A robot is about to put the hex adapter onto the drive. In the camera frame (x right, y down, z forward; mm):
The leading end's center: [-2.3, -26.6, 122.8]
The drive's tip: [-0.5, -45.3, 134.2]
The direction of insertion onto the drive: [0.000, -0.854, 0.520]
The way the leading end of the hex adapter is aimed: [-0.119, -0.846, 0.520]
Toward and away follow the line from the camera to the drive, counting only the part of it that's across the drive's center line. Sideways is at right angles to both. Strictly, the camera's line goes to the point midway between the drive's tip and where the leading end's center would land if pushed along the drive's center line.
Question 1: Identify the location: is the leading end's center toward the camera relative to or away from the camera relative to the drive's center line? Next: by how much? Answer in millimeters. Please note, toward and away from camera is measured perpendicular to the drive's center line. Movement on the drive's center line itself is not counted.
0.0 mm
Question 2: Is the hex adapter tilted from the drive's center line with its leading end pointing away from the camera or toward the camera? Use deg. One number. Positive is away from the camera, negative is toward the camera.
0
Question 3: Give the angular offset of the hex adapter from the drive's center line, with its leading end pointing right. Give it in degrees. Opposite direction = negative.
-7
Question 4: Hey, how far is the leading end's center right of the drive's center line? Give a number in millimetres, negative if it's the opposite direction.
-1.9
